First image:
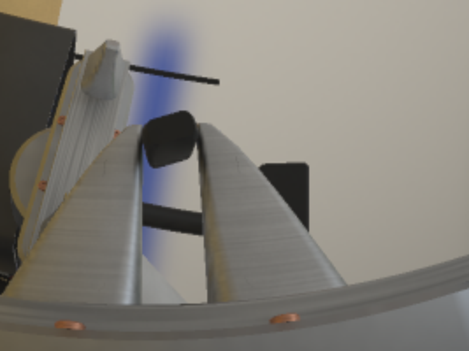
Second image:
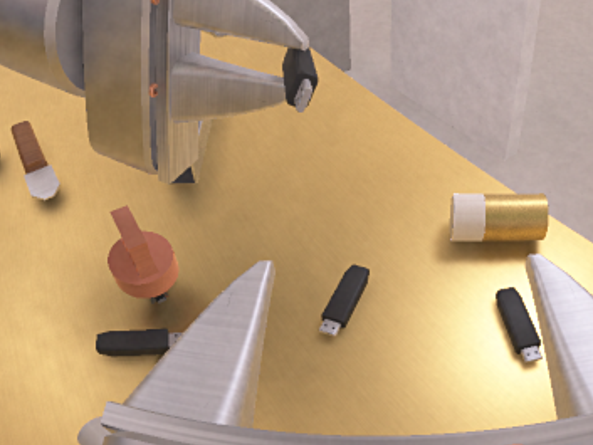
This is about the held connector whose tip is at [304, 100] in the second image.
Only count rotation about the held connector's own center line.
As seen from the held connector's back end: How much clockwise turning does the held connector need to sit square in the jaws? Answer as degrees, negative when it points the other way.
16.1

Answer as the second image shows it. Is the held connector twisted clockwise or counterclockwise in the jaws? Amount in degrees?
16.1° clockwise

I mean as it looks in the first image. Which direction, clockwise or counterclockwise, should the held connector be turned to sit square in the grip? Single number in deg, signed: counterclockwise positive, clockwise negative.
-16.1

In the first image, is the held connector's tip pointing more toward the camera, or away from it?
away
